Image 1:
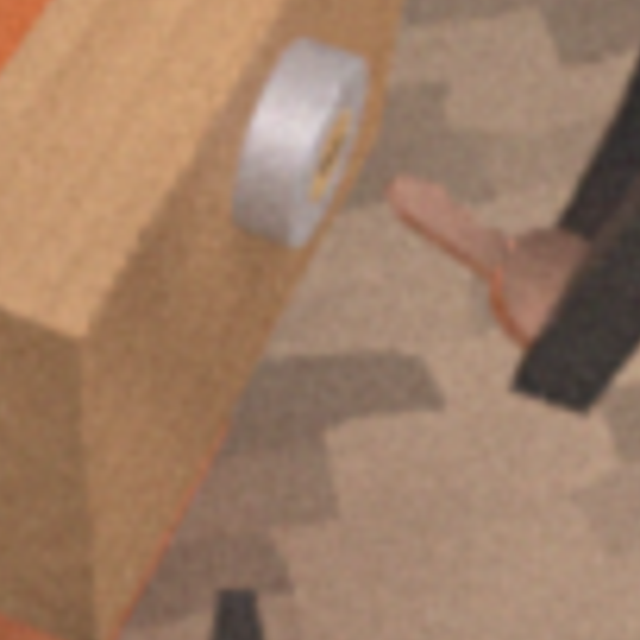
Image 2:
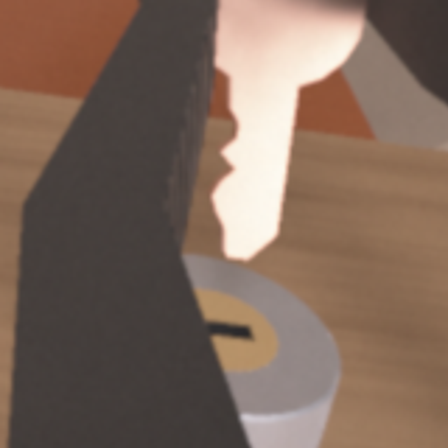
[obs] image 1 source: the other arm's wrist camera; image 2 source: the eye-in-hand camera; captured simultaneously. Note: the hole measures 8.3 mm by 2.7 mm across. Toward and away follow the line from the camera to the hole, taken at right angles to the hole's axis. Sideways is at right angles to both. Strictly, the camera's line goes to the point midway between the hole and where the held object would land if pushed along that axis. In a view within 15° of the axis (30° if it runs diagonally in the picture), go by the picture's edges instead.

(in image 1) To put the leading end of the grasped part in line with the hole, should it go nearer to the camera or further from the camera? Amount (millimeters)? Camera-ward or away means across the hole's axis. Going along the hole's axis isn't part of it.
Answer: nearer, 1 mm

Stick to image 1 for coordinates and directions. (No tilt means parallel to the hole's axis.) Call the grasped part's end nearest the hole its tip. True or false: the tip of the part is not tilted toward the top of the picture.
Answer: False

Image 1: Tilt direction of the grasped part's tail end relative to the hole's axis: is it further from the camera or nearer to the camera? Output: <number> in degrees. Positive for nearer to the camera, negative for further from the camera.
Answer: -17

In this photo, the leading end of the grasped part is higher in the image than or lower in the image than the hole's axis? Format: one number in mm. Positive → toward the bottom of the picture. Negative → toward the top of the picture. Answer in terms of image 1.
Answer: 0
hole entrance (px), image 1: (330, 156)
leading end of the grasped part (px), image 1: (392, 182)
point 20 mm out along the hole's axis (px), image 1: (462, 204)
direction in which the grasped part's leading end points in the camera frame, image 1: [-0.83, -0.53, -0.13]
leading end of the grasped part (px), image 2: (234, 254)
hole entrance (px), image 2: (216, 328)
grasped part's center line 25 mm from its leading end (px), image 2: (267, 30)
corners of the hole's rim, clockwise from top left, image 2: (178, 316), (250, 325), (254, 341), (182, 331)
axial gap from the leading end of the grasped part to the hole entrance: 10 mm
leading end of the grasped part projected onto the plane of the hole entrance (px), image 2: (215, 324)
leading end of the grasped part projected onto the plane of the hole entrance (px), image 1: (330, 159)
